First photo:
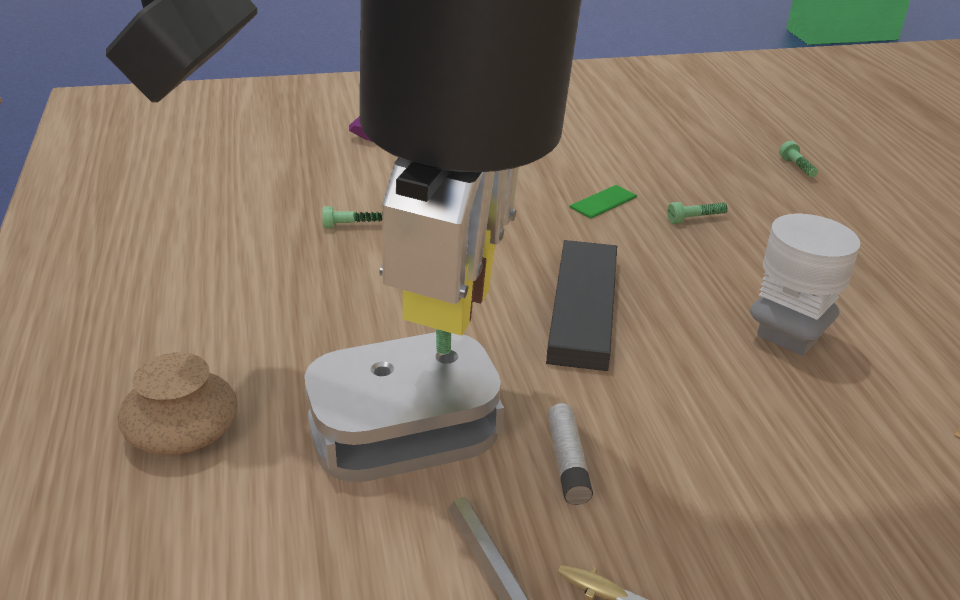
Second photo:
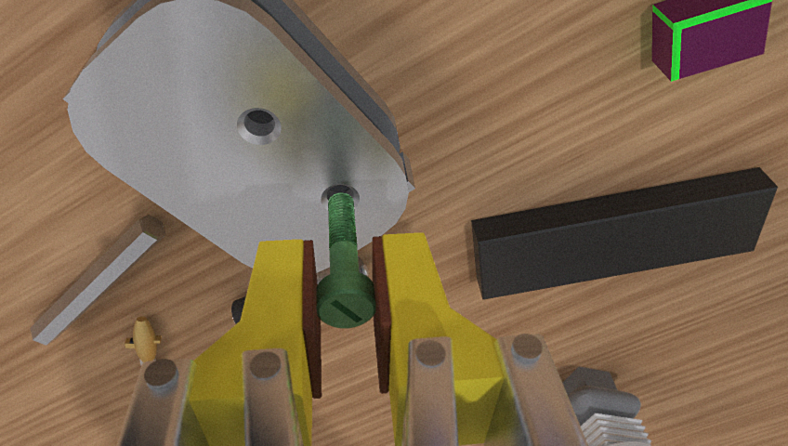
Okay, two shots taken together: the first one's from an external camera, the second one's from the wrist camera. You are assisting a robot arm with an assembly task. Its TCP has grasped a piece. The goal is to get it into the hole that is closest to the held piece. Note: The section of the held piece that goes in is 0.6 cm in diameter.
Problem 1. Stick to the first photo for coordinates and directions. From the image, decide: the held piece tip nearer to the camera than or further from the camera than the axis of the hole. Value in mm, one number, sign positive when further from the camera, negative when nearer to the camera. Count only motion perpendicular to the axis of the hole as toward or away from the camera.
0.6
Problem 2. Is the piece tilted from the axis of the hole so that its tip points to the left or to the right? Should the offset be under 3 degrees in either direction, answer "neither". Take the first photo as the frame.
neither
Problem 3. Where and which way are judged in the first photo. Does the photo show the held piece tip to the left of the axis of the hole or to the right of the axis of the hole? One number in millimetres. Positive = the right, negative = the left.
-1.3
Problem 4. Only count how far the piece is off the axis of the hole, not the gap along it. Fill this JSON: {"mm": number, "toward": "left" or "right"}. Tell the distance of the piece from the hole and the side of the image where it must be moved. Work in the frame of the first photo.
{"mm": 1.3, "toward": "right"}
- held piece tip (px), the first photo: (443, 349)
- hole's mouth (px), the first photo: (446, 356)
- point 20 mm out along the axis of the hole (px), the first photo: (447, 315)
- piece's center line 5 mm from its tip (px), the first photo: (443, 339)
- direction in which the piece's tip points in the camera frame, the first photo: [-0.03, 0.82, 0.57]
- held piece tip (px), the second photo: (340, 202)
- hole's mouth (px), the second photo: (340, 199)
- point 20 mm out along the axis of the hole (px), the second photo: (343, 260)
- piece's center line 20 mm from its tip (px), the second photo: (344, 265)
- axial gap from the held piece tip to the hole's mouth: 2.8 mm
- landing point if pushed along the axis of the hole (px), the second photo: (340, 194)
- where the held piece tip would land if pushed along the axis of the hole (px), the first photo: (443, 355)
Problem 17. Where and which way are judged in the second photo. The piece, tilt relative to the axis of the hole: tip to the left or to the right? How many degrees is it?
0 degrees
